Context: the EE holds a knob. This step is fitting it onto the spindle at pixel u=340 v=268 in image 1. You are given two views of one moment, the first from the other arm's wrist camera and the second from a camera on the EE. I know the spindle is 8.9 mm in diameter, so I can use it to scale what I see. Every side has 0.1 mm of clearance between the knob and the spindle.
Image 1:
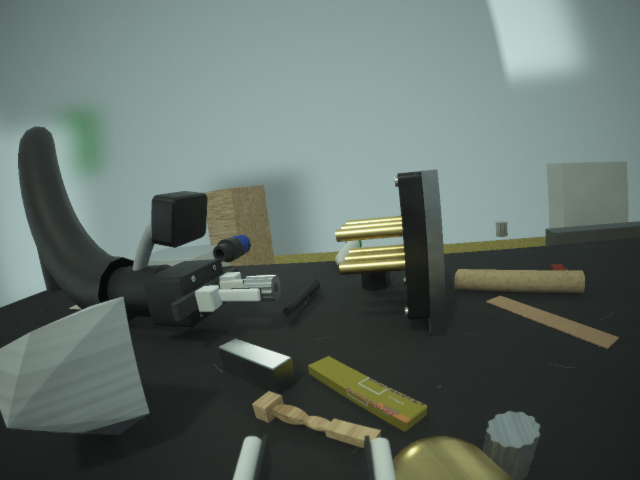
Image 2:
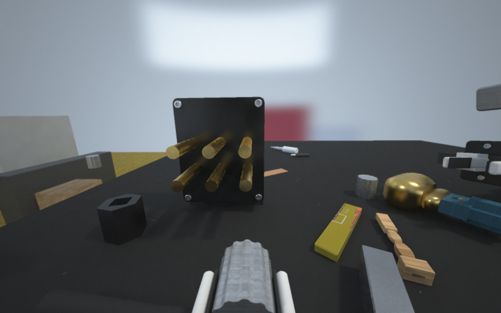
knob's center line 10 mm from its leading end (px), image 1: [264, 288]
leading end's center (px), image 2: [246, 260]

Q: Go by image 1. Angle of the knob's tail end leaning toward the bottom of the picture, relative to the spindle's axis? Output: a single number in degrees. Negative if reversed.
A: 0.0
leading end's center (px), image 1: [276, 287]
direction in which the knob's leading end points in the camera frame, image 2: [0.01, -0.24, 0.97]
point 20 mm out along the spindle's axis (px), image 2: [244, 199]
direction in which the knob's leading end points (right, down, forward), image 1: [0.97, -0.08, -0.23]

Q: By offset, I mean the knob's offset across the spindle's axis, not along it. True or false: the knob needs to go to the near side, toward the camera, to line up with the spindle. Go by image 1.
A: True

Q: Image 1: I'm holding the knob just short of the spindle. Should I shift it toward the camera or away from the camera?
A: I should shift it toward the camera.
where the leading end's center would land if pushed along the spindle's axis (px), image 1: [342, 284]
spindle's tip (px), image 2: [245, 185]

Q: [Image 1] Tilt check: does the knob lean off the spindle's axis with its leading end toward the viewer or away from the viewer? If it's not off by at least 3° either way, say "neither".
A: neither
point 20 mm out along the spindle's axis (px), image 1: [314, 270]
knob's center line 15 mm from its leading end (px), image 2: [244, 296]

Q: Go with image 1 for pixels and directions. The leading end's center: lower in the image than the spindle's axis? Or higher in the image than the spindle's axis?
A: lower

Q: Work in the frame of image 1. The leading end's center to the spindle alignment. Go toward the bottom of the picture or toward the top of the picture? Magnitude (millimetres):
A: up, 11.7 mm
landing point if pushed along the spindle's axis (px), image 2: [249, 200]

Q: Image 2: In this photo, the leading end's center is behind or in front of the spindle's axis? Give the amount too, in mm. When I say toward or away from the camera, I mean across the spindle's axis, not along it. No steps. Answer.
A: behind, 11.3 mm

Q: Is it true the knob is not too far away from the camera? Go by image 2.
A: No
